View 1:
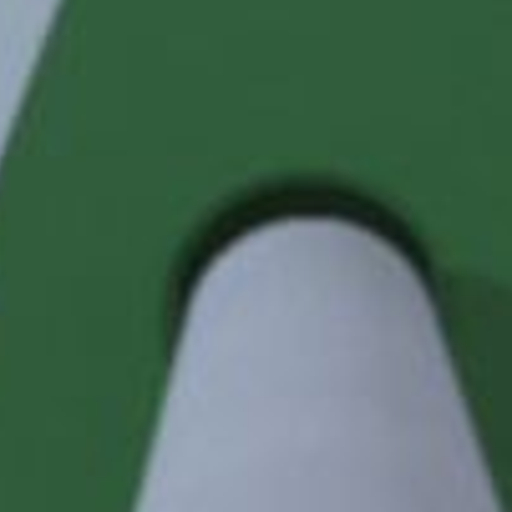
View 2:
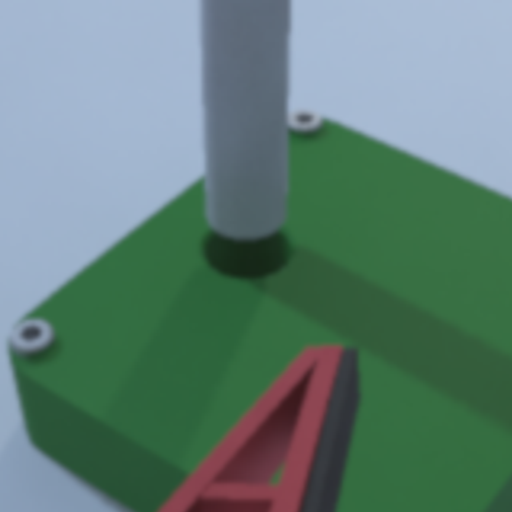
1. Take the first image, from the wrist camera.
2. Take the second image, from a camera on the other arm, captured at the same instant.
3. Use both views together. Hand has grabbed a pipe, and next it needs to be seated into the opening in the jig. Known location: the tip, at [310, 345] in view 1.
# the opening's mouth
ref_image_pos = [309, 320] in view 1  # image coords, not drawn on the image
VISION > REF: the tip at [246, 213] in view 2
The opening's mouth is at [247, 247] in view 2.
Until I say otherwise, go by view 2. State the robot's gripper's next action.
It's lined up and straight, so slide it straight in.
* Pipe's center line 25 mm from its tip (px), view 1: [312, 409]
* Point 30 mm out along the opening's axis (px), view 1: [319, 391]
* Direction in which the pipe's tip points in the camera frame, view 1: [0.01, -0.24, 0.97]
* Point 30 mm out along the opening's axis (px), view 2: [248, 95]
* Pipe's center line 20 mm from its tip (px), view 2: [245, 109]
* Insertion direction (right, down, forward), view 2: [-0.14, 0.68, 0.72]
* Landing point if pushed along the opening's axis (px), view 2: [247, 248]
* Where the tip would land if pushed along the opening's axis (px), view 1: [308, 328]
